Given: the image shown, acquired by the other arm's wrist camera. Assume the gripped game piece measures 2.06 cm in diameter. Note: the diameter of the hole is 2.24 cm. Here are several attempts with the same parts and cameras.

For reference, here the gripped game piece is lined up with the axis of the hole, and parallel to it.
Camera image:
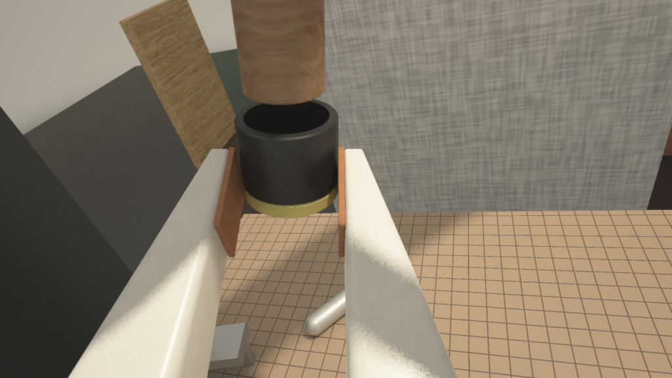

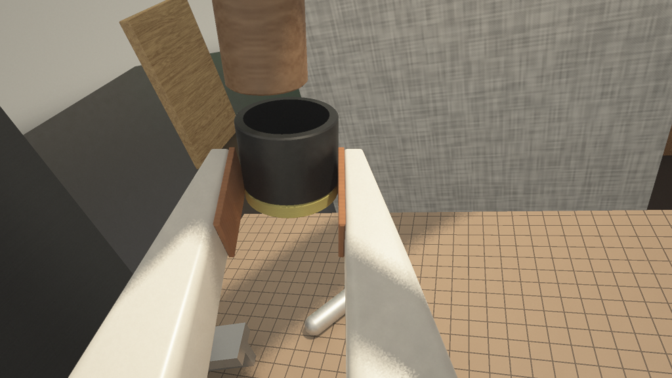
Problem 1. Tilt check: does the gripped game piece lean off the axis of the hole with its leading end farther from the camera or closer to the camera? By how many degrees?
0°
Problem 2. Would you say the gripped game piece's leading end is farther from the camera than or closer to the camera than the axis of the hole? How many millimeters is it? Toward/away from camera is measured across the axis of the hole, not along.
2.3 mm farther
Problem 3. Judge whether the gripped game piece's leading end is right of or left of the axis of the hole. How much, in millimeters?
4.2 mm left
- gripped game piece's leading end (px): (267, 81)
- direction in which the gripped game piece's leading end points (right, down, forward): [0.00, 0.83, 0.56]

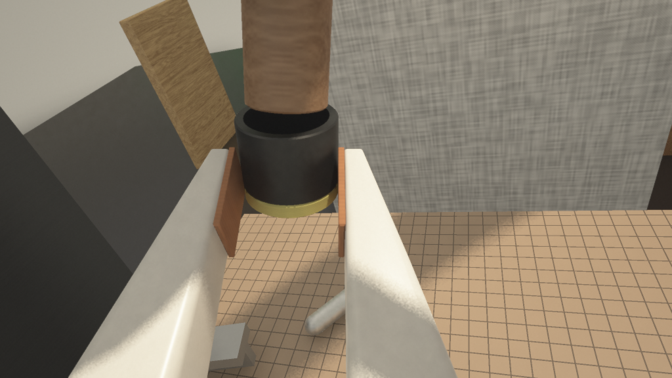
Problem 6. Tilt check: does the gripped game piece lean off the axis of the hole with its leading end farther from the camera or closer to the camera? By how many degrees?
10° closer
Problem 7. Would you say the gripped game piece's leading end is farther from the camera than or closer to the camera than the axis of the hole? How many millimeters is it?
2.2 mm closer
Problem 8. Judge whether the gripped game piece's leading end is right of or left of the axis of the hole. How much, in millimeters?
0.2 mm right
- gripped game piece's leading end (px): (286, 105)
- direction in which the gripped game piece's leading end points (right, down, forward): [-0.06, 0.92, 0.40]

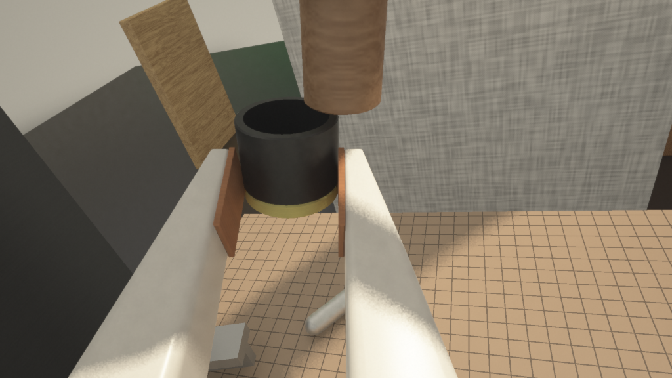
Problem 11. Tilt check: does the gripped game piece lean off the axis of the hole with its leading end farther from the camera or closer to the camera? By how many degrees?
0°
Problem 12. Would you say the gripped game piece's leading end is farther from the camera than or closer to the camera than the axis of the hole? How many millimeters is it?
4.1 mm farther
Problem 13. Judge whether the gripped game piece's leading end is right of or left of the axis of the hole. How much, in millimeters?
14.8 mm right
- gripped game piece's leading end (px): (342, 100)
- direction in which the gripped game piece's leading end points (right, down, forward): [0.00, 0.83, 0.56]

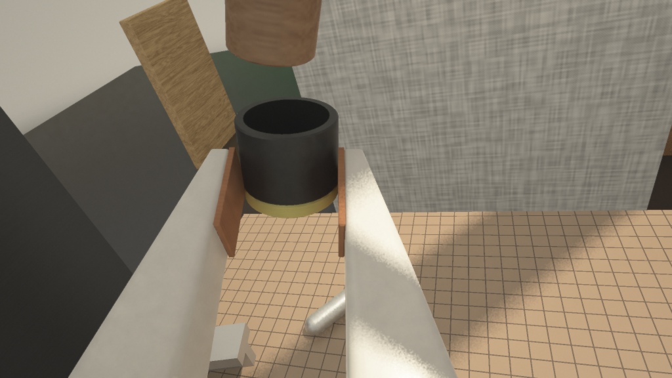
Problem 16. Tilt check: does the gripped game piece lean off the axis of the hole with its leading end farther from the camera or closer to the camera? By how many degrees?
6° farther
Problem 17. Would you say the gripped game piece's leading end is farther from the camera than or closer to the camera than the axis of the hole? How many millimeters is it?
1.0 mm closer
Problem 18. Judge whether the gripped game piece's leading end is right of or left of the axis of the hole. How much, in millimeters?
2.4 mm left
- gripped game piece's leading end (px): (271, 49)
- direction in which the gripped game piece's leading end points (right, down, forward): [-0.15, 0.77, 0.62]

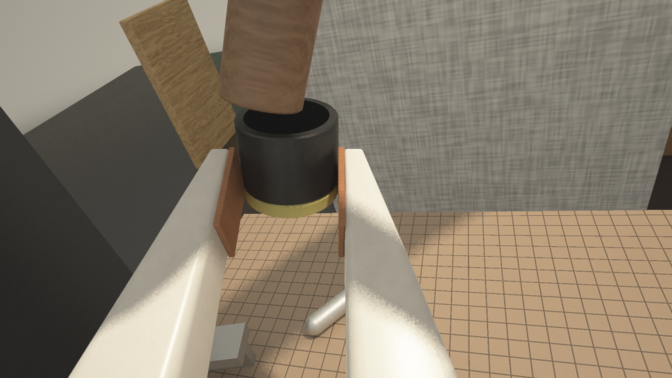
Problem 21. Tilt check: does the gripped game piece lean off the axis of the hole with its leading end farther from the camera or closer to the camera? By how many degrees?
10° closer
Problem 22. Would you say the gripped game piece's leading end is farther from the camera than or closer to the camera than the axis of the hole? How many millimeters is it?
2.5 mm closer
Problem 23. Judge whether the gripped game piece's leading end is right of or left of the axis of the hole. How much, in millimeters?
6.1 mm left
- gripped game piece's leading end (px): (260, 102)
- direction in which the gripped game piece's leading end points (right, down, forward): [-0.22, 0.90, 0.37]

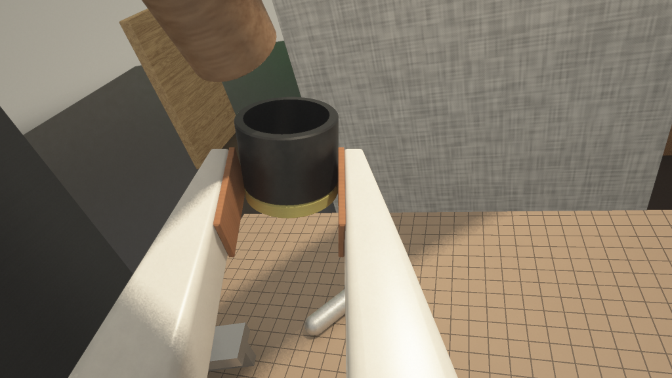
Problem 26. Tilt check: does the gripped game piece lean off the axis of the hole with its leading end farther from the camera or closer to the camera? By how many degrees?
22° farther
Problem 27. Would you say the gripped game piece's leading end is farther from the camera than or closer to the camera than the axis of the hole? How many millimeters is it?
1.8 mm closer
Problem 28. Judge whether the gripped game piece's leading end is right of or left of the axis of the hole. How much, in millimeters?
10.7 mm left
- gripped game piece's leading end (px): (235, 50)
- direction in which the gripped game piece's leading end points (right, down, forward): [0.26, 0.50, 0.83]
